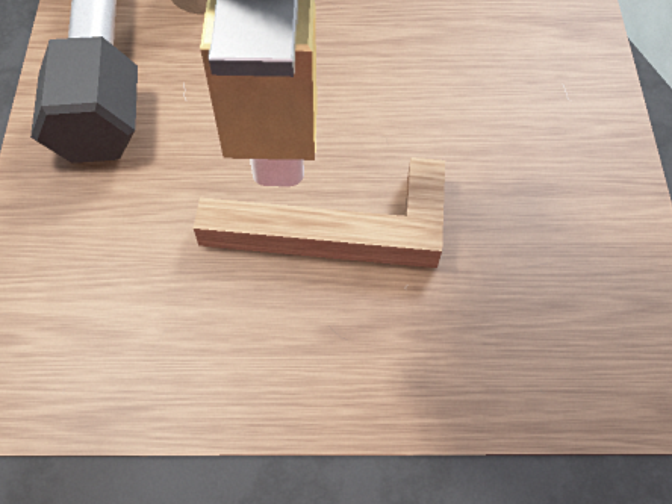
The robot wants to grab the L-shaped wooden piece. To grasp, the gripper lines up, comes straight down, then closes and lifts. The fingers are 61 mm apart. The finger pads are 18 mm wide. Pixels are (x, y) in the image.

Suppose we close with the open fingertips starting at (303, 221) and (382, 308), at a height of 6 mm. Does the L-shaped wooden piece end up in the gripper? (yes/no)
no
